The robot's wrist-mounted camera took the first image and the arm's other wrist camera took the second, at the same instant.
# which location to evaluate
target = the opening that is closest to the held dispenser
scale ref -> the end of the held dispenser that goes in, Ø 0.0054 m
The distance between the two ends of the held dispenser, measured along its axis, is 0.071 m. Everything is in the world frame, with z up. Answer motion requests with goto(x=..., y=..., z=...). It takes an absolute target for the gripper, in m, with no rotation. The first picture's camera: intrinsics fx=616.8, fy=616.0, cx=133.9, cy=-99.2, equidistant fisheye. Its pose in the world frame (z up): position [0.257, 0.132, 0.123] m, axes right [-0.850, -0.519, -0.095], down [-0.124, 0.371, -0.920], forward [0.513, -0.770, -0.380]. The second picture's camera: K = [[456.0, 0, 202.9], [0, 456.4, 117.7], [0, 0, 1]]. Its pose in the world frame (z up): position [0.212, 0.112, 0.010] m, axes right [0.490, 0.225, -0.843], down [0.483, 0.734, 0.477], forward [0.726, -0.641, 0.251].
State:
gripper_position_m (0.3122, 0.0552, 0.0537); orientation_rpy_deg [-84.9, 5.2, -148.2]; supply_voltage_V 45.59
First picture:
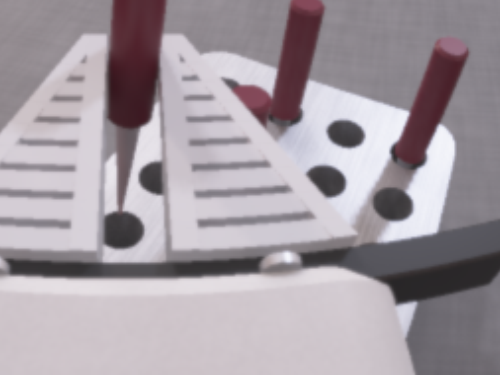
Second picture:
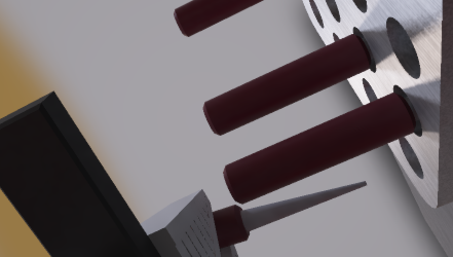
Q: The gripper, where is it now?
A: (0.3122, 0.0552, 0.0537)

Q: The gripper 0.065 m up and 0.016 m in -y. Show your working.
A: Now at (0.3122, 0.0552, 0.0537)
Move by (0.0000, -0.0160, 0.0650)
x: 0.3122 + 0.0000 = 0.3122
y: 0.0552 - 0.0160 = 0.0392
z: 0.0537 + 0.0650 = 0.1187
=> goto(x=0.3122, y=0.0392, z=0.1187)

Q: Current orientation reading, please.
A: [-84.9, 5.2, -148.2]
